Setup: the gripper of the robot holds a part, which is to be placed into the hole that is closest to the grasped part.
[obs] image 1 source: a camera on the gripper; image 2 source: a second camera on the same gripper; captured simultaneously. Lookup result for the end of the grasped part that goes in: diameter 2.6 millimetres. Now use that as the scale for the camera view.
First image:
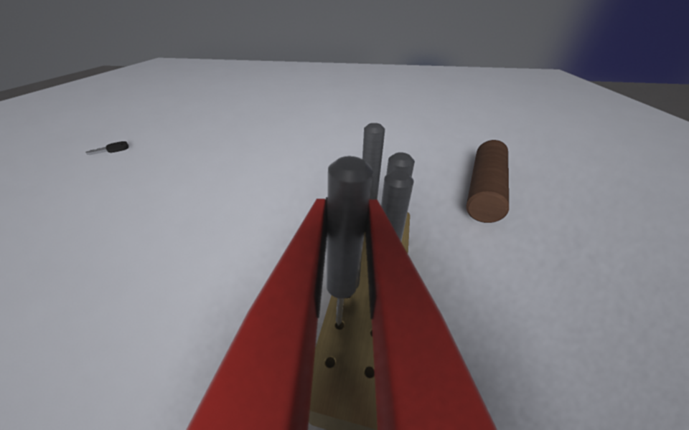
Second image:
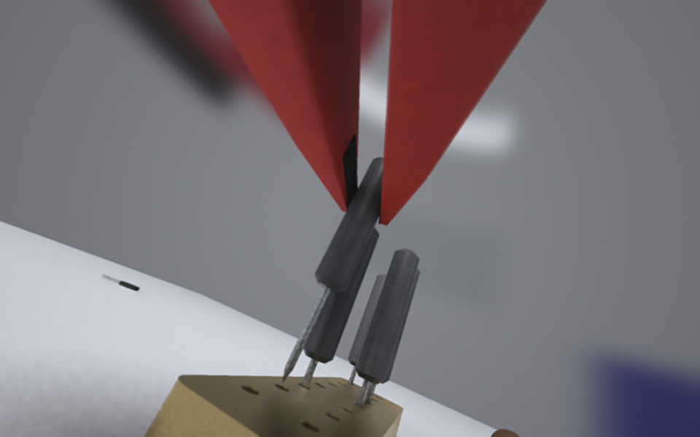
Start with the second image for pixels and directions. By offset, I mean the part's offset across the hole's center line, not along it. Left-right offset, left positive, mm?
0.6 mm
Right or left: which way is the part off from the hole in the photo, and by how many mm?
Left, 0.6 mm
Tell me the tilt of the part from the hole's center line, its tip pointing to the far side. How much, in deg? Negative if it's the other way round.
1
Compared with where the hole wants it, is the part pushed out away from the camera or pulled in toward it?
Pulled in
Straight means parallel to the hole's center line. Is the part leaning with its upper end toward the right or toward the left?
Its upper end is leaning toward the right.
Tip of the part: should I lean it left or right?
Right.
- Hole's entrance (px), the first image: (339, 324)
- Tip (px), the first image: (338, 325)
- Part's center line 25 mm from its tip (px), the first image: (340, 293)
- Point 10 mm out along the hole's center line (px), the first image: (339, 313)
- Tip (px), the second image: (282, 382)
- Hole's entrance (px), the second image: (282, 387)
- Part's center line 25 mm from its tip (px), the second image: (322, 298)
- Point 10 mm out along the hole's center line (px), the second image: (298, 350)
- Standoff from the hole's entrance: 1.4 mm
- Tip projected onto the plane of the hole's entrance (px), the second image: (279, 387)
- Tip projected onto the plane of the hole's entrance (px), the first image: (338, 326)
